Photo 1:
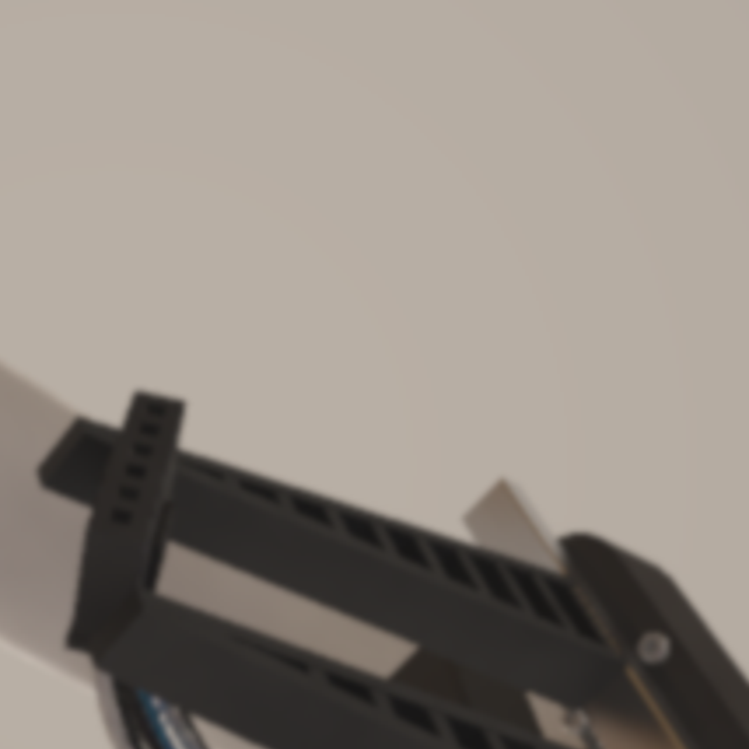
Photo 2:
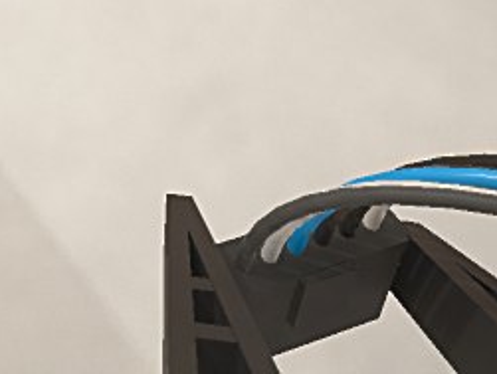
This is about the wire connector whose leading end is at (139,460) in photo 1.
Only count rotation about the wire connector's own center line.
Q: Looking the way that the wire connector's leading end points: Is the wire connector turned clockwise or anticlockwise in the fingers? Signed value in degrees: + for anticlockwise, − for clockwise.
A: 25

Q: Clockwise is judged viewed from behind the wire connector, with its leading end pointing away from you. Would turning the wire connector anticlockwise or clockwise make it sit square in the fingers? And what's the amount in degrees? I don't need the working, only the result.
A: Clockwise, 25°

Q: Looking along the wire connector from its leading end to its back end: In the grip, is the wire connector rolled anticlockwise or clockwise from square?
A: Clockwise
